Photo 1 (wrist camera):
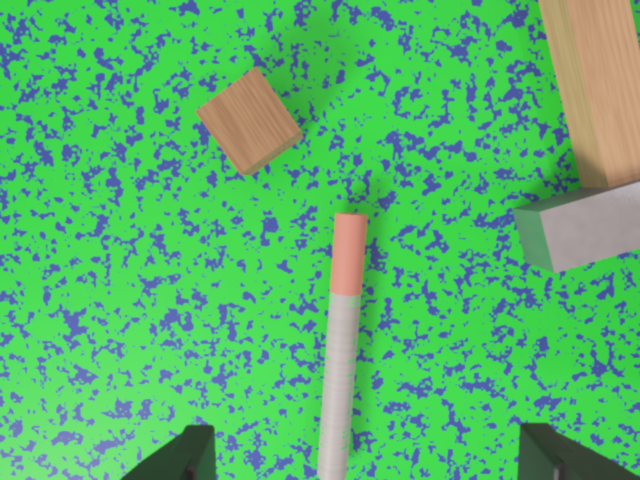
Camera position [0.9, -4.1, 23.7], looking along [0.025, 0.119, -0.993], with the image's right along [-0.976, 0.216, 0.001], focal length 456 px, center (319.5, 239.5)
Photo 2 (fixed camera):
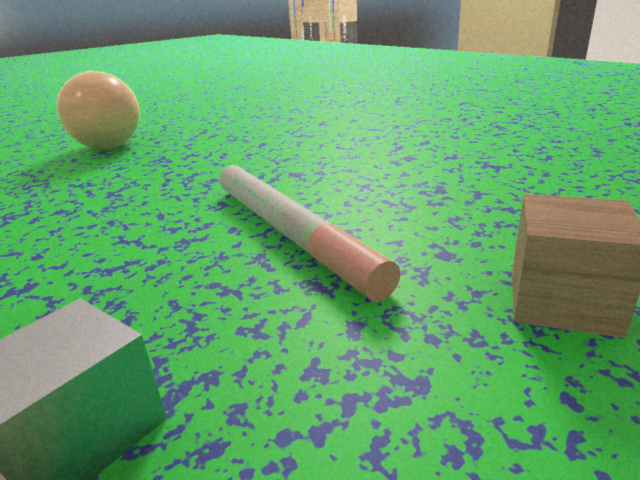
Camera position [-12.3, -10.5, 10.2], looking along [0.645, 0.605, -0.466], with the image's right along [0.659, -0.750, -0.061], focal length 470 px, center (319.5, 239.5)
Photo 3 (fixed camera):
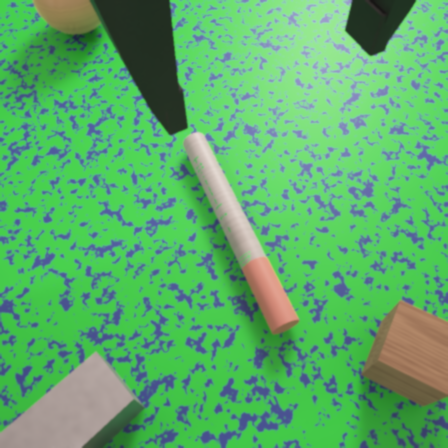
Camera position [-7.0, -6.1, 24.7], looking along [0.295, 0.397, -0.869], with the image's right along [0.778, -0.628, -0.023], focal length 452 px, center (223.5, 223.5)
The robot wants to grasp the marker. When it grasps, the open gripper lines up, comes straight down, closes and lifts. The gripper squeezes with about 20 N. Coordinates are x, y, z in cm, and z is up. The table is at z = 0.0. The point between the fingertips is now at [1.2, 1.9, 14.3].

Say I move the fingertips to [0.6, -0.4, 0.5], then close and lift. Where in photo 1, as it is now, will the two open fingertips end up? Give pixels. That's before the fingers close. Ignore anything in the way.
[277, 254] and [405, 253]

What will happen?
It's held firmly, and lifts cleanly.

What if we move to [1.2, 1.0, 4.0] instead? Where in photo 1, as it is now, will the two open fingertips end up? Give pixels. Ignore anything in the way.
[263, 298] and [413, 297]

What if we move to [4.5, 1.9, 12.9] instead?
[98, 451] and [361, 449]

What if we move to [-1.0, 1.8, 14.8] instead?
[312, 443] and [632, 441]

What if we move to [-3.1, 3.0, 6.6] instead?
[374, 342] and [545, 341]
